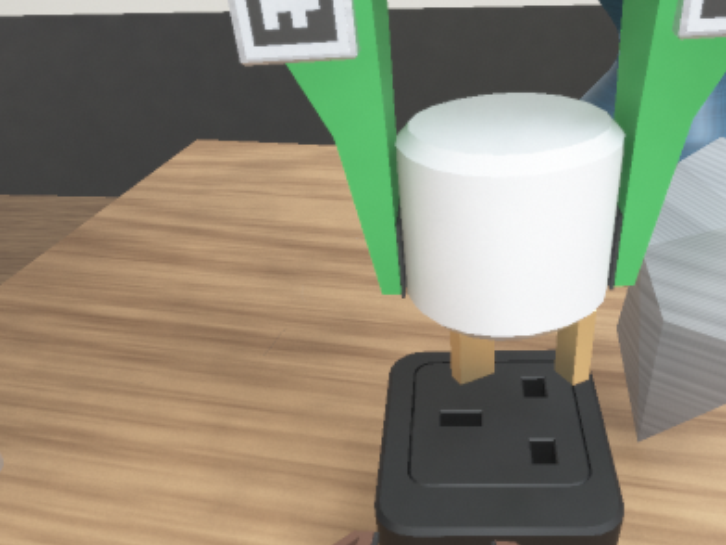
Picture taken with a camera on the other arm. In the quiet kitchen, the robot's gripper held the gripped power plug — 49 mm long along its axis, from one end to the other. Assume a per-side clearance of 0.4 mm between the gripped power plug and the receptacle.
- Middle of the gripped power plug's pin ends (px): (503, 365)
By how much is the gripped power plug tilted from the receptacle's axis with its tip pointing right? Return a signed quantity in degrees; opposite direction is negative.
1
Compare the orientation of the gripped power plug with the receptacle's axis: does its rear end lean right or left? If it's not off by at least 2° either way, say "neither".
neither
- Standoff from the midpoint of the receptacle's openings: 1.17 cm
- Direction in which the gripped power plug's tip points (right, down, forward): [0.06, 0.76, 0.64]
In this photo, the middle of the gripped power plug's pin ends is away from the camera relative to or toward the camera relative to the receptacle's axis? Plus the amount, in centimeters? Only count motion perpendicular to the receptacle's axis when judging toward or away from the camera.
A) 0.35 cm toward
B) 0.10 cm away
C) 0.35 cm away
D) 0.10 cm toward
C
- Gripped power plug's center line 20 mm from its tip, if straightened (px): (507, 280)
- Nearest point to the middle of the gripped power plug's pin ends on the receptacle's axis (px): (496, 374)
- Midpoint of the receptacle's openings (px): (495, 417)
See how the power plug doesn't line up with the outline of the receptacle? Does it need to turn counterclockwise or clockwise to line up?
clockwise
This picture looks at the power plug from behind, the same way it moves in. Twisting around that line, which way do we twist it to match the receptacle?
Clockwise.
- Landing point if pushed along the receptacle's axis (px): (501, 407)
